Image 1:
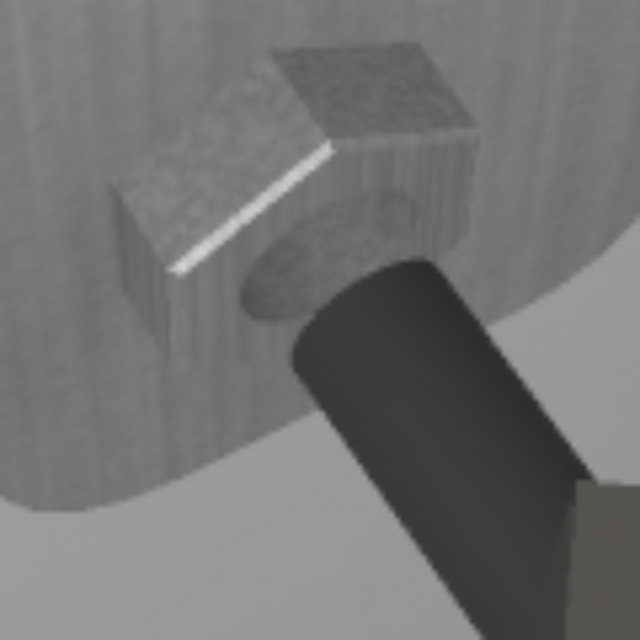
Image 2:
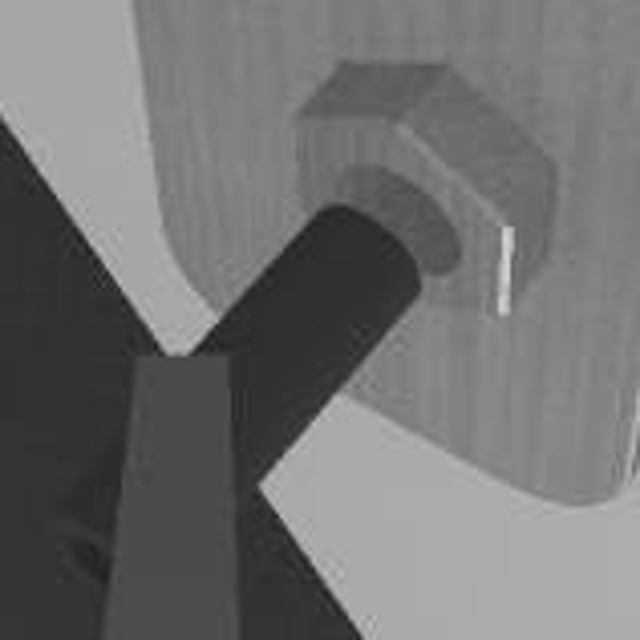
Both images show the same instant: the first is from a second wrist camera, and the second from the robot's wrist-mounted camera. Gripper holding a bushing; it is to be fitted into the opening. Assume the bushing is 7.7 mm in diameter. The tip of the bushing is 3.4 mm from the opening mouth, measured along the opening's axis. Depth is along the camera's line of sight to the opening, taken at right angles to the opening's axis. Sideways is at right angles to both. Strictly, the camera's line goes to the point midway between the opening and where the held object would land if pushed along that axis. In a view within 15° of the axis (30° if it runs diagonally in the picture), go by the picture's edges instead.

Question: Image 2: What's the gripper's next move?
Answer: It's lined up and straight, so guide it straight in.
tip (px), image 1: (366, 319)
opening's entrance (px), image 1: (329, 256)
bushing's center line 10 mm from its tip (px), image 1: (492, 494)
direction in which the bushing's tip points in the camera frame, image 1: [-0.58, -0.72, 0.37]
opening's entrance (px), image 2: (397, 220)
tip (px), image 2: (367, 254)
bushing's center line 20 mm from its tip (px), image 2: (151, 500)
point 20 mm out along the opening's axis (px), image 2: (198, 464)
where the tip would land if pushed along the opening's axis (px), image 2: (398, 216)
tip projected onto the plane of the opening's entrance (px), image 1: (328, 262)
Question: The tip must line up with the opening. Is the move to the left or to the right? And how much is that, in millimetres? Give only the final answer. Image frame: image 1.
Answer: right, 0.2 mm
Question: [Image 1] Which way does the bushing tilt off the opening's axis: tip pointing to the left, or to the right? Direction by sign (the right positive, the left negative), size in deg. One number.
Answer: -2
